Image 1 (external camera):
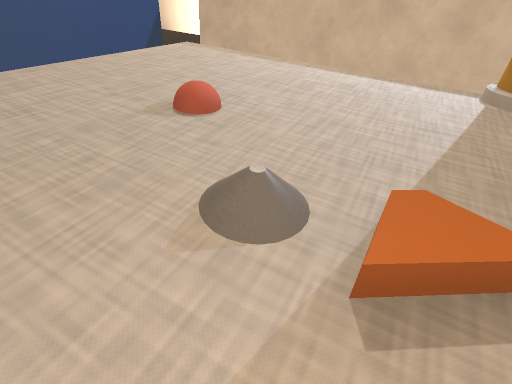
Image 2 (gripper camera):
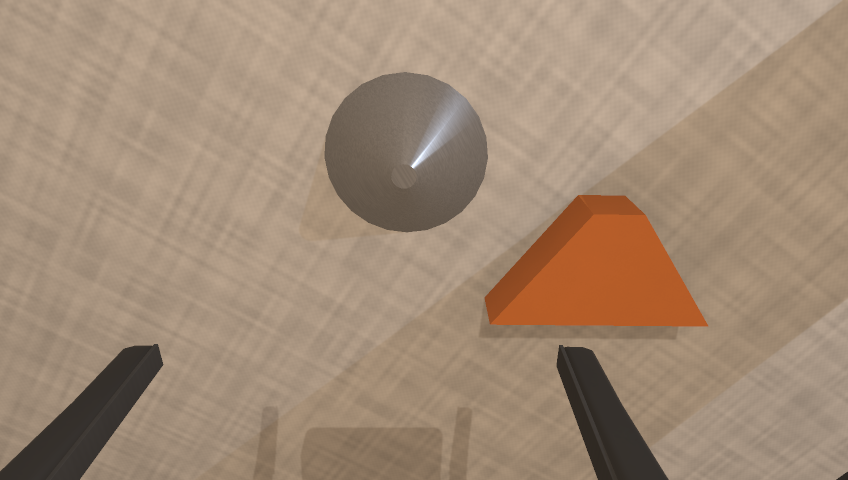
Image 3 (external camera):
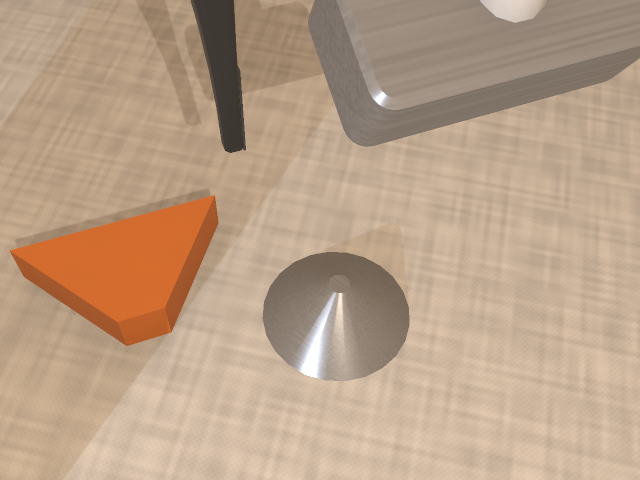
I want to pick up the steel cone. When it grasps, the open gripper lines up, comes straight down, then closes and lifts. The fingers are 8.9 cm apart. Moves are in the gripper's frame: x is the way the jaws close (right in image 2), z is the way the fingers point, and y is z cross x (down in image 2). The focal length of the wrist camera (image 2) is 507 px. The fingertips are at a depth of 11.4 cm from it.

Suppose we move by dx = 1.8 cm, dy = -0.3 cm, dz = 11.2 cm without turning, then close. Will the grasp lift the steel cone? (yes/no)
no

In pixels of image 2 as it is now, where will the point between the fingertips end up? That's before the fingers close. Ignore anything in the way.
(433, 183)

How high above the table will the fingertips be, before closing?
1.7 cm

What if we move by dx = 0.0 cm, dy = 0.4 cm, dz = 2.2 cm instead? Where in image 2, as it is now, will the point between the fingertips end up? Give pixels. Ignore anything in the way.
(369, 314)

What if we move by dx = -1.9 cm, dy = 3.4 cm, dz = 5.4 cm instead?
(328, 335)

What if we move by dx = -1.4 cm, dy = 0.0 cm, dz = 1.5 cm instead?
(312, 317)

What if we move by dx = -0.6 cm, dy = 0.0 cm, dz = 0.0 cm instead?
(330, 354)
